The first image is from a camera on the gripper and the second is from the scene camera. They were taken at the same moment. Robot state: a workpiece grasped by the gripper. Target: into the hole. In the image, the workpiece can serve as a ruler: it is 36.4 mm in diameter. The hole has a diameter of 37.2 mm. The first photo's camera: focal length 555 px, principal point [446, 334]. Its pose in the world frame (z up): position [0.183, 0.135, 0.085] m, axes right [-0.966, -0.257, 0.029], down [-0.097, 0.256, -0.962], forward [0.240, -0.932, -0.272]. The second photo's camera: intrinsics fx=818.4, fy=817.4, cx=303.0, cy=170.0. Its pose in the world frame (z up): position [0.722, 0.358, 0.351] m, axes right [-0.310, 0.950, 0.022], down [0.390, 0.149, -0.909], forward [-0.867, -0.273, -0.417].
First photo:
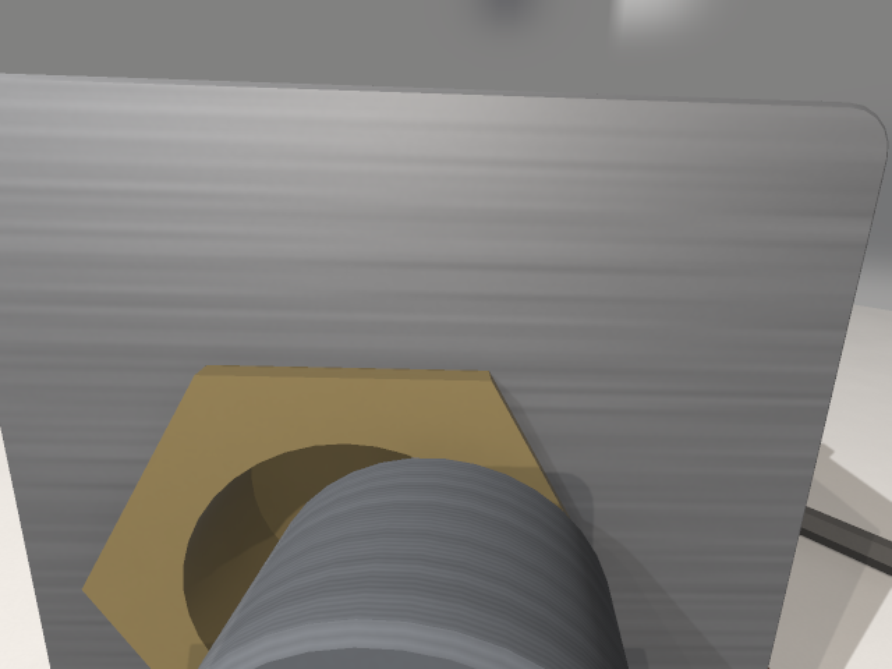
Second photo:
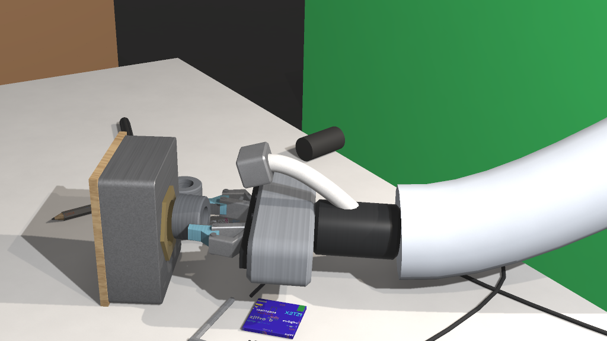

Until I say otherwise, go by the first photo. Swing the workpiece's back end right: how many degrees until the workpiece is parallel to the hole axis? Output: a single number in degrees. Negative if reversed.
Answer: 7
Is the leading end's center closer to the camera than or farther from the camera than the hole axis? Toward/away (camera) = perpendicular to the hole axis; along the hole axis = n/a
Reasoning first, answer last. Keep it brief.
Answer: The first photo: leading end at [436, 612], hole at [348, 592]
The second photo: leading end at [178, 216], hole at [171, 223]
Let g be the gap along the axis, d the offset away from the first photo's camera, and s the offset to the right in the first photo
s ≈ 9.8 mm
In the first photo it looks 0.5 mm out along the axis: 0.66 g + 0.75 d - 0.08 s = 0.5
In the second photo it looks 5.5 mm out along the axis: 0.98 g + 0.07 d + 0.16 s = 5.5
Solving: g = 4.2 mm, d = -1.9 mm
Answer: closer
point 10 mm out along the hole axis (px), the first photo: [333, 666]
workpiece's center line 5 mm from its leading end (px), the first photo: [430, 650]
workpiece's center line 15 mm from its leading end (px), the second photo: [196, 218]
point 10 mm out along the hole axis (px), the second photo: [183, 223]
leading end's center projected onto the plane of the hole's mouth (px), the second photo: [173, 216]
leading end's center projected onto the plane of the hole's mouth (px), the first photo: [436, 585]
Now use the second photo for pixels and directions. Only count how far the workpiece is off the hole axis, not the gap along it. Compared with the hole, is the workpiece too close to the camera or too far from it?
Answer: Too far
